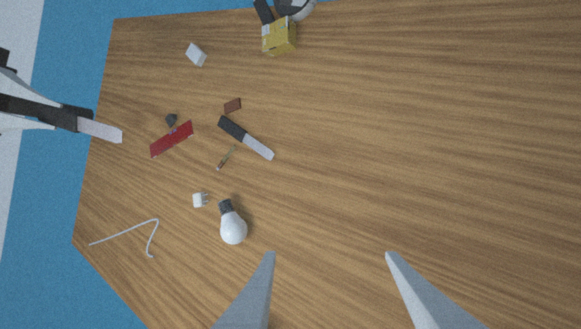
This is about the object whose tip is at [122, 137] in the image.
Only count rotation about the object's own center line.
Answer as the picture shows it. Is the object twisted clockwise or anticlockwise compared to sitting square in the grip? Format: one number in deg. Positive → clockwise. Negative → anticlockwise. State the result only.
-14
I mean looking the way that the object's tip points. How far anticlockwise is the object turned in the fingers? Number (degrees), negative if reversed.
-14
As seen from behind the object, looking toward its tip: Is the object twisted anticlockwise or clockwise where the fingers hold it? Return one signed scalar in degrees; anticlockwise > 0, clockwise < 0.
-14
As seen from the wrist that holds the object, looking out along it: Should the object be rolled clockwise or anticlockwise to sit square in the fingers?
Anticlockwise
